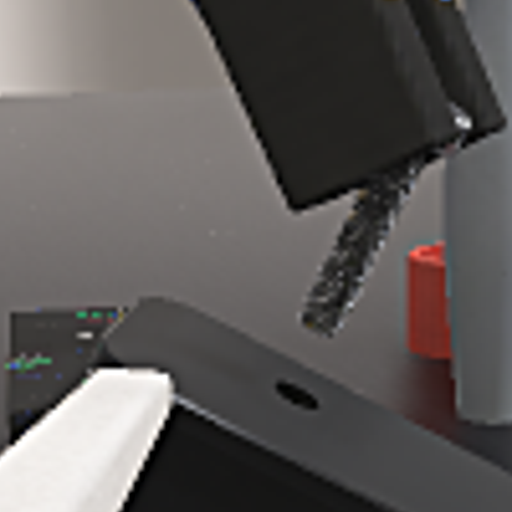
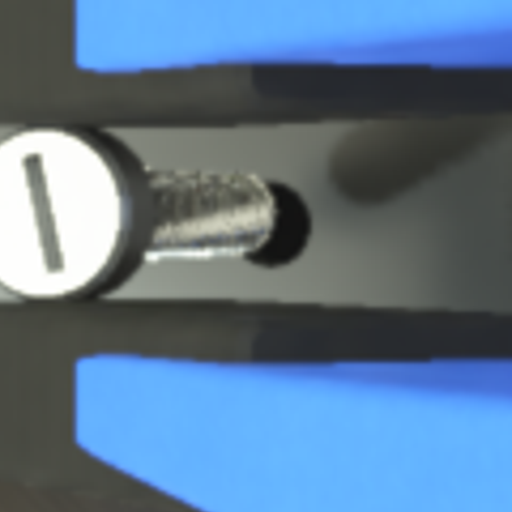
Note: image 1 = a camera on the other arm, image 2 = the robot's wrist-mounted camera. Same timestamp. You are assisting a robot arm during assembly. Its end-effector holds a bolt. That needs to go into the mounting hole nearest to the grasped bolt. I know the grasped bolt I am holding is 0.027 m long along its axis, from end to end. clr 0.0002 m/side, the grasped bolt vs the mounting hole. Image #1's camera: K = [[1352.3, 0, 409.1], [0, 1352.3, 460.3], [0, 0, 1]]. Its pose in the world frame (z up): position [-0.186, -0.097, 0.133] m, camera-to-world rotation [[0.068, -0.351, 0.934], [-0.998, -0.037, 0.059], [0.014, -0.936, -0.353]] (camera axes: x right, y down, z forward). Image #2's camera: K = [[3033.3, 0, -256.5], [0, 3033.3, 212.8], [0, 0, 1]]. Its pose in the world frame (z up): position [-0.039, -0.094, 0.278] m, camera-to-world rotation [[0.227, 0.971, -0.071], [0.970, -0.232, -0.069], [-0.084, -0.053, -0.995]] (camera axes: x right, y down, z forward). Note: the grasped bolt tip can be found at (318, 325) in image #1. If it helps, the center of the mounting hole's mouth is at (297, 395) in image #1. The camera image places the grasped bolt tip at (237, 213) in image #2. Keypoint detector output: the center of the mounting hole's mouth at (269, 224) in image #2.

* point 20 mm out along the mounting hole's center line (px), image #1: (380, 238)
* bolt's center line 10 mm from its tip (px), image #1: (358, 245)
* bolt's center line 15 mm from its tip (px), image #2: (135, 213)
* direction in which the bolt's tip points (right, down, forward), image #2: [0.52, 0.00, 0.86]
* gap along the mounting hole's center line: 8.6 mm
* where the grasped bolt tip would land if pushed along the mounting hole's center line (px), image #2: (289, 205)
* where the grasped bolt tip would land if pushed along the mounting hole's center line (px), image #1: (283, 391)
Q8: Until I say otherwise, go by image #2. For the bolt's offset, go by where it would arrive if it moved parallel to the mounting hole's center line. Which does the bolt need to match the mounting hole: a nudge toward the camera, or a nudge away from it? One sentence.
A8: It needs a nudge away from the camera.
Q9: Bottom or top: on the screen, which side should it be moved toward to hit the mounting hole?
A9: bottom
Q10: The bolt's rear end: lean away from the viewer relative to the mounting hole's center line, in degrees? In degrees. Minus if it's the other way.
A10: -1
